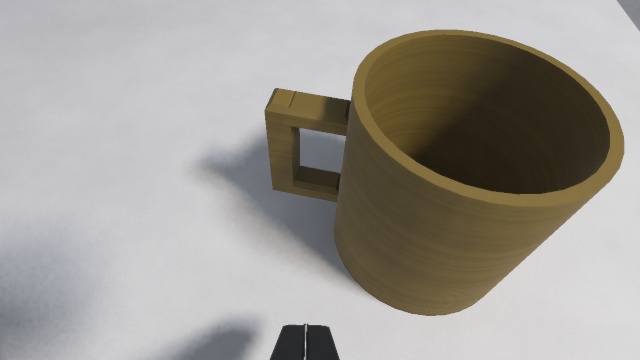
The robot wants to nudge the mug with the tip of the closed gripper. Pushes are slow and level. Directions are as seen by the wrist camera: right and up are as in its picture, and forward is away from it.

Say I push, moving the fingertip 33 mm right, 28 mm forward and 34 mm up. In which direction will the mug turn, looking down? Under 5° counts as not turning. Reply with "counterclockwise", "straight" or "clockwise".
straight
